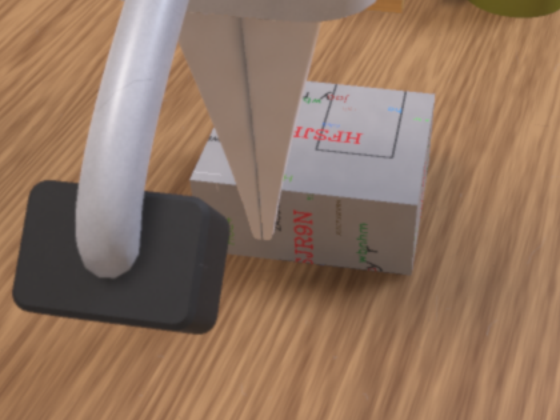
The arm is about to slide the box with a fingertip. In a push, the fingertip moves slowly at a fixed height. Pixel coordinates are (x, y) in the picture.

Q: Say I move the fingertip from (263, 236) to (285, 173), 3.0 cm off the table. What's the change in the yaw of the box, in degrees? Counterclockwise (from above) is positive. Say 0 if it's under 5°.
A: -7
